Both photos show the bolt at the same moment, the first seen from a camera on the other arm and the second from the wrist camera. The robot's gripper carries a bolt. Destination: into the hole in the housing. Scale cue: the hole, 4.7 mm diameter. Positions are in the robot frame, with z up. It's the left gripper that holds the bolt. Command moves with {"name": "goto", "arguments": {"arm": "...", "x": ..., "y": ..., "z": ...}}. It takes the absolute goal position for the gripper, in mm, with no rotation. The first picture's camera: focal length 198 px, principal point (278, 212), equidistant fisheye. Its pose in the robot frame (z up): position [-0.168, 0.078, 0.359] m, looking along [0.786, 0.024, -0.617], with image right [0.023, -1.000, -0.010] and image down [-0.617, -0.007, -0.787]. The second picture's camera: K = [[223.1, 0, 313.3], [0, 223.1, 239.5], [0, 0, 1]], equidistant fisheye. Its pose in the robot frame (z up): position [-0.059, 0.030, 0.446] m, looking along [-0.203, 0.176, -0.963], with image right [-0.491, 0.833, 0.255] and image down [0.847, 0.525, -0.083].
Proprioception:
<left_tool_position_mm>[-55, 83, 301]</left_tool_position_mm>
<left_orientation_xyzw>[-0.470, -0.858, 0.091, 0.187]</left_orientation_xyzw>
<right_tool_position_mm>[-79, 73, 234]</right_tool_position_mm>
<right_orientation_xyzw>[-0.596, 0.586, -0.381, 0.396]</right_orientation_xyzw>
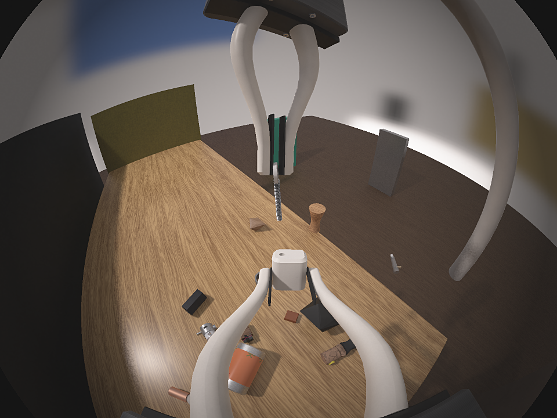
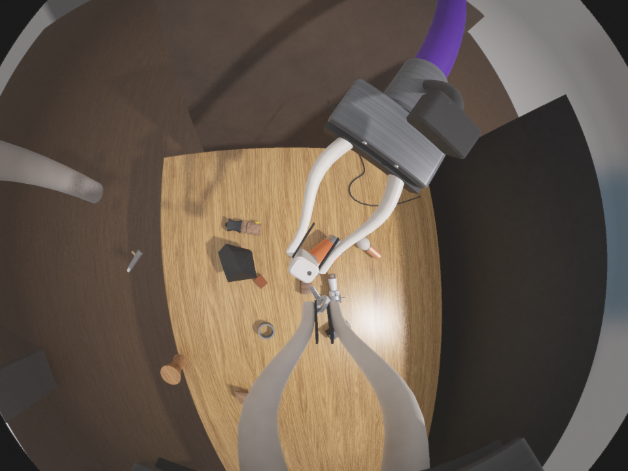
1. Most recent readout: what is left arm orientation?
[-0.470, -0.858, 0.091, 0.187]
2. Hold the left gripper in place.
{"name": "goto", "arguments": {"arm": "left", "x": -55, "y": 83, "z": 301}}
